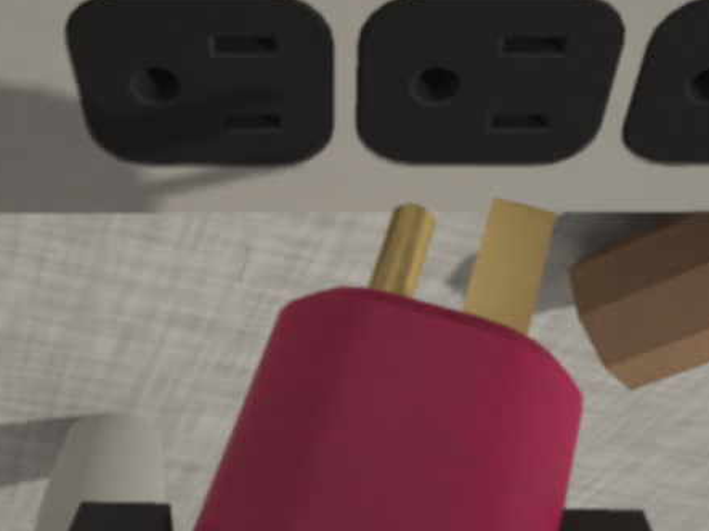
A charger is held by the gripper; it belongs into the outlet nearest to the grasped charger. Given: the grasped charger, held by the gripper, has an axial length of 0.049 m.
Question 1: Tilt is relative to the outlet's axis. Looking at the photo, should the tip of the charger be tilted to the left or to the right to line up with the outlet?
To the left.

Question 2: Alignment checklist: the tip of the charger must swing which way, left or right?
left

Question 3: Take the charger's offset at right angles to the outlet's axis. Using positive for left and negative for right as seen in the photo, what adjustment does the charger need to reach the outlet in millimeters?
-3.9 mm

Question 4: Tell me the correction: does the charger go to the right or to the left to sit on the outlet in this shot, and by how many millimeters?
To the right, 3.9 millimeters

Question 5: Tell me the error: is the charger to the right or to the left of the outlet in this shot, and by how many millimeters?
To the left, 3.9 millimeters

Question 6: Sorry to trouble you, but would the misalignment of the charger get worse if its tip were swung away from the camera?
No

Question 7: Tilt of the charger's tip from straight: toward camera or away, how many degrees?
Toward, 4°

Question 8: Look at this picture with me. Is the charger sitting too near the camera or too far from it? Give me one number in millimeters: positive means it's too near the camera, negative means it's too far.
+1.4 mm

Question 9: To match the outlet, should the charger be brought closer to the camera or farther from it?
Farther
